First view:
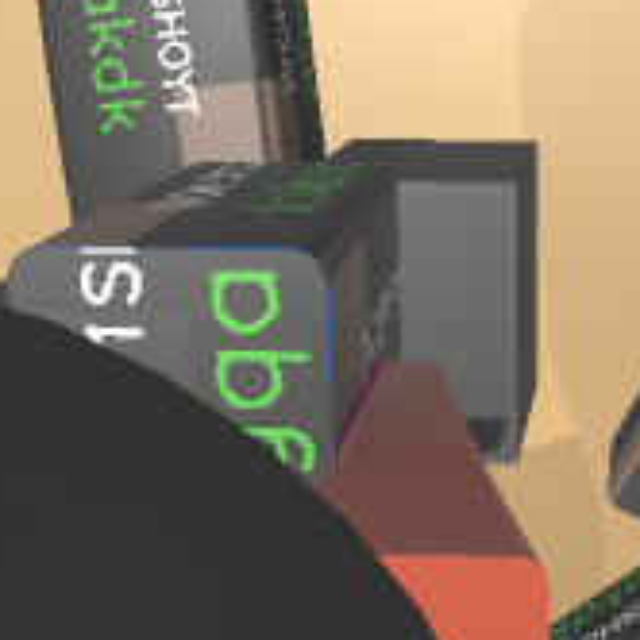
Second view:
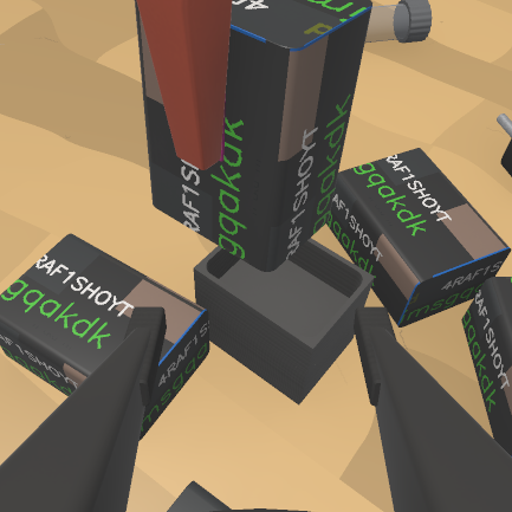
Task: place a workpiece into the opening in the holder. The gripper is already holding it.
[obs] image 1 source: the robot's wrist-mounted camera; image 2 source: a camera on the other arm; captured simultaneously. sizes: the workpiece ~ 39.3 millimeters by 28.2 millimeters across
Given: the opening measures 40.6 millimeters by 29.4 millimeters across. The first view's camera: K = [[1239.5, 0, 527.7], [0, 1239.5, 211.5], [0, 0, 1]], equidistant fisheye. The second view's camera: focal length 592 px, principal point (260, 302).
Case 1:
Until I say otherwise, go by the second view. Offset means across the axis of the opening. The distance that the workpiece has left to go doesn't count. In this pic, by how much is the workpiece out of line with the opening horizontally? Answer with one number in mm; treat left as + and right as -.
+14 mm
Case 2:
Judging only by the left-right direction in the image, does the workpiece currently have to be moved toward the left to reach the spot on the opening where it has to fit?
No
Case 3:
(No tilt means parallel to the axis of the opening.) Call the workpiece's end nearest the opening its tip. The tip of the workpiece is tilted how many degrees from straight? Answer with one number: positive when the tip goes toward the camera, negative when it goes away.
+6°
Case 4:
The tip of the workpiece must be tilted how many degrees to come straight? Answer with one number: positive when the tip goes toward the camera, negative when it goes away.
-6°
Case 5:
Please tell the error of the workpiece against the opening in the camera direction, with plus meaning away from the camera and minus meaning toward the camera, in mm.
-2 mm
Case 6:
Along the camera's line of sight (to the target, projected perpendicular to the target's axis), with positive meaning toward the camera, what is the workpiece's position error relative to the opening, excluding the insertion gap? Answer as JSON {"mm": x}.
{"mm": 2}
